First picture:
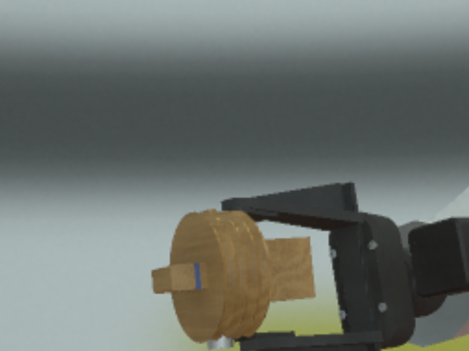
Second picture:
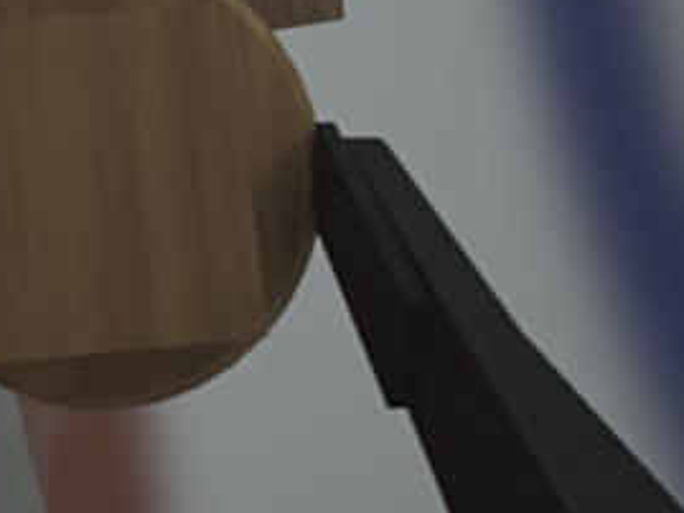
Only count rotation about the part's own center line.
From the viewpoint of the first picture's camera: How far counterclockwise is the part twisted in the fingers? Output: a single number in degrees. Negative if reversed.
-6

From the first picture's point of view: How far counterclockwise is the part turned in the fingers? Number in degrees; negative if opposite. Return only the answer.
-6
